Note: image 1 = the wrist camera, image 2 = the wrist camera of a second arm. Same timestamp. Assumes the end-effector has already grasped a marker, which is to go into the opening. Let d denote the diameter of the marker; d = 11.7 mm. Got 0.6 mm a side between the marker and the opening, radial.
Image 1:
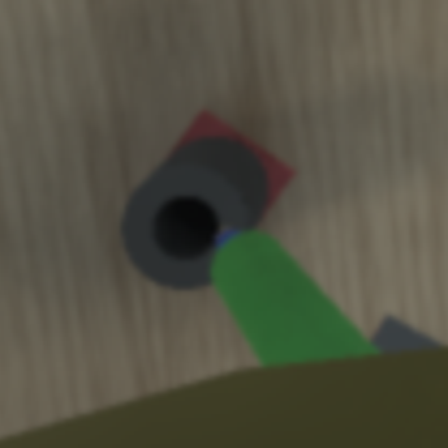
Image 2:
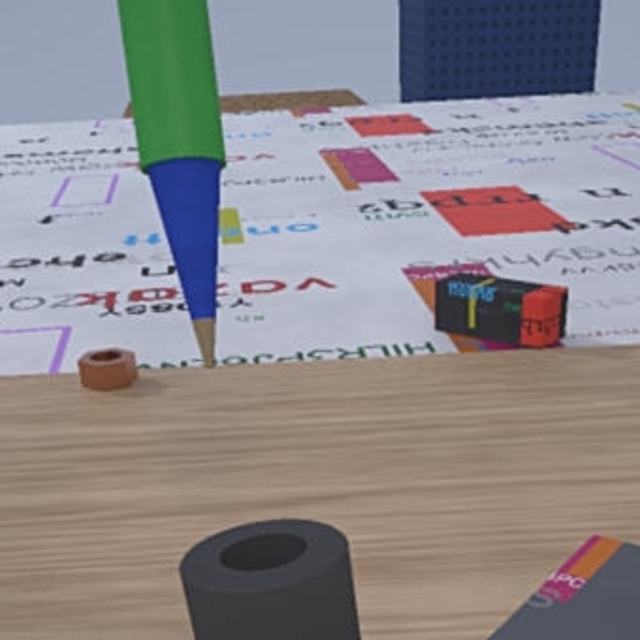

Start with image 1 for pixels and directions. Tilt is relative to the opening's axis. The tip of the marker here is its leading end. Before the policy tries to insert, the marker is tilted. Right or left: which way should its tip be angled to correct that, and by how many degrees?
Right, 17.2 degrees

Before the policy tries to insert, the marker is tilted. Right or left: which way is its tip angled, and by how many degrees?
Left, 17.2 degrees

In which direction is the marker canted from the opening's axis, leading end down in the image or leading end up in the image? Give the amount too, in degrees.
down, 0.2 degrees

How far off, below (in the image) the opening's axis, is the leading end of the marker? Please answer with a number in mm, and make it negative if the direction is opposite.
-5

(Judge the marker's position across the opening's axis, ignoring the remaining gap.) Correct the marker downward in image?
Yes
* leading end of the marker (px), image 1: (222, 231)
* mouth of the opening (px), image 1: (185, 227)
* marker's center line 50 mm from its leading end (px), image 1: (282, 312)
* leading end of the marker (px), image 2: (209, 368)
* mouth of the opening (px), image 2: (263, 551)
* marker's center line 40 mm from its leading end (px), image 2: (169, 53)
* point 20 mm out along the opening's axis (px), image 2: (239, 415)
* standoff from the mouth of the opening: 24 mm
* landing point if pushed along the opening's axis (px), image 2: (239, 526)
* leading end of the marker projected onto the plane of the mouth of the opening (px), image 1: (239, 201)
